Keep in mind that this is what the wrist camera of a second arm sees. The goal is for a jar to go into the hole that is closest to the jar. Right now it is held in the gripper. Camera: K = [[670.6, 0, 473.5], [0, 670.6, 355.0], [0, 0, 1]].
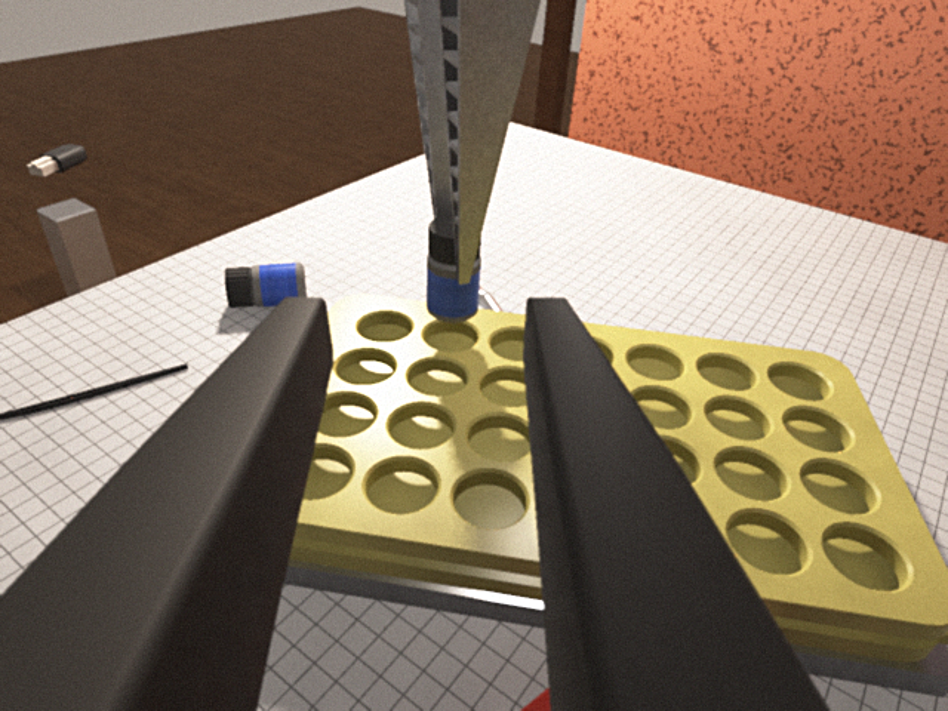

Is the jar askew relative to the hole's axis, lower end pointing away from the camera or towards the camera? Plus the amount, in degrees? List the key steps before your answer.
Lower end at (452, 311)
30 mm back along its center line: (454, 250)
If it were straight, that would be at (454, 250)
The difference has a component of 0.0 px away from the camera
At about 1.15 px/mm, that's 0.0 / 1.15 = 0.0 mm
Its tail end leans asin(0.0 / 30) = 0° that way
Answer: 0 degrees

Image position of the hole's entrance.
(450, 334)

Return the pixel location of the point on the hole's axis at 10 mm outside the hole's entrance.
(451, 315)

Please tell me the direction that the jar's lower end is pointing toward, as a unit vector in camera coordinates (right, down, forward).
[-0.05, 0.80, 0.60]

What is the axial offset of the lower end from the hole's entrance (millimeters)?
12.9 mm

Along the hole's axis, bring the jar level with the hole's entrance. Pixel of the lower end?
(451, 335)
